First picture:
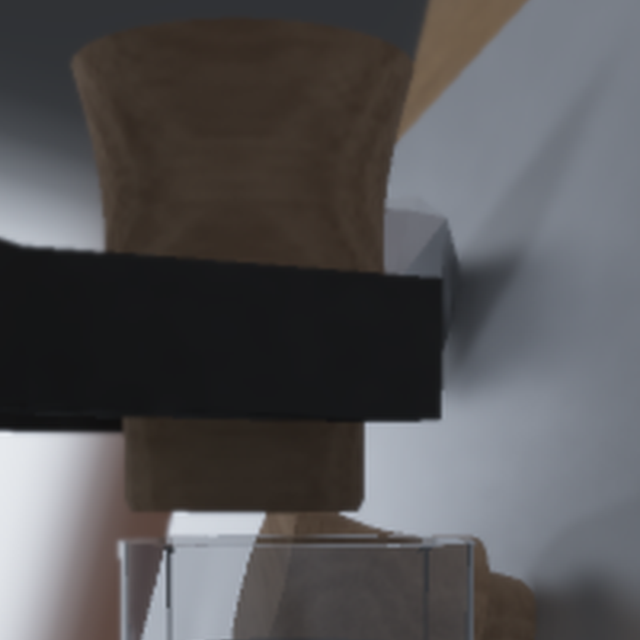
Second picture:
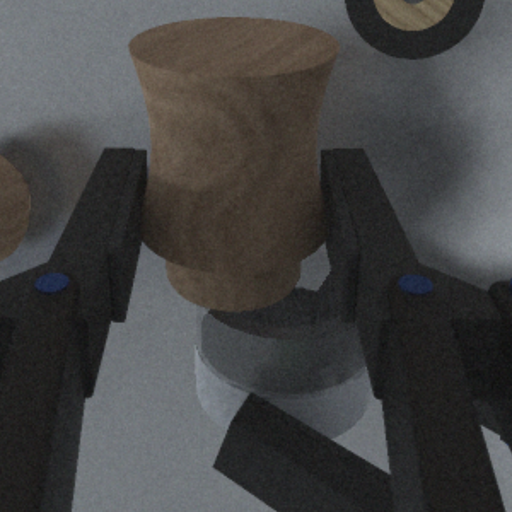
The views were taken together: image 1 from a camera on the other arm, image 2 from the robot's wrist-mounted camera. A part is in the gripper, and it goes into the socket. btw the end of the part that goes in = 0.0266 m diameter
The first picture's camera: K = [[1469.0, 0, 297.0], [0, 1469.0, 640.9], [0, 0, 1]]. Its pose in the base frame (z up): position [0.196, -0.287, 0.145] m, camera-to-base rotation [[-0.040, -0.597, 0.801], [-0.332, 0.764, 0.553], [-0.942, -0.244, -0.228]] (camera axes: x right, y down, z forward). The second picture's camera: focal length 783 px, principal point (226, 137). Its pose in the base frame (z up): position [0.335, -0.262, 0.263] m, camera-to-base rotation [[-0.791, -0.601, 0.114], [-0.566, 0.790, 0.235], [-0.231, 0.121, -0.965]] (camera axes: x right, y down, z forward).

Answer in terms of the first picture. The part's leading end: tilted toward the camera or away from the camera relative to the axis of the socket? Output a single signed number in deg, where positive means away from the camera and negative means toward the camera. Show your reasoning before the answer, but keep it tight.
If it were straight, the part would be seen about 89° from end-on
It's seen about 89° from end-on
Its back end leans 89 - 89 = 0°
So: 0
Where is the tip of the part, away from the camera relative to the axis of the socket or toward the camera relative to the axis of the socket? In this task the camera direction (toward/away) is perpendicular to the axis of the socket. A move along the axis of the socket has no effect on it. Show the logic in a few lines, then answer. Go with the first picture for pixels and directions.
The first picture: leading end at (245, 510), socket at (297, 540)
The second picture: leading end at (233, 273), socket at (286, 282)
Let g be the gap along the axis, d the offset away from the first picture's camera, and s the offset to the right in the first picture
s ≈ -5.6 mm
In the first picture it looks 3.2 mm out along the axis: 1.0 g + 0.04 d = 3.2
In the second picture it looks -10.4 mm across the axis (right is positive): -0.94 d + 0.34 s = -10.4
Solving: g = 2.8 mm, d = 9.0 mm
So: away
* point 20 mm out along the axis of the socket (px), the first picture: (297, 347)
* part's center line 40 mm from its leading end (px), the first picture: (243, 139)
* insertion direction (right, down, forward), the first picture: [0.00, 0.99, 0.11]
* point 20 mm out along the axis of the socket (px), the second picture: (289, 193)
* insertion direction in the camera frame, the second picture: [0.00, 0.92, 0.39]
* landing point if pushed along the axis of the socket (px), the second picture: (233, 285)
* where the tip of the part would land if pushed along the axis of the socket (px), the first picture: (245, 537)
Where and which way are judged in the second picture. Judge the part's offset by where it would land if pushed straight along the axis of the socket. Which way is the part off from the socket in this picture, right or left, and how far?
Left, 10.5 mm
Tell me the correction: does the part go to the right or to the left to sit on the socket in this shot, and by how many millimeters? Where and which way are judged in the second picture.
To the right, 10.5 millimeters
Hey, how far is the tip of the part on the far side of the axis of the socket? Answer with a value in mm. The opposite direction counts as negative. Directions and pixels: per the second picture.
-1.8
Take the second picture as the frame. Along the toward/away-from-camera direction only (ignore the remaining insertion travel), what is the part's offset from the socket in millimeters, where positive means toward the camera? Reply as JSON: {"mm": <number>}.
{"mm": 1.8}
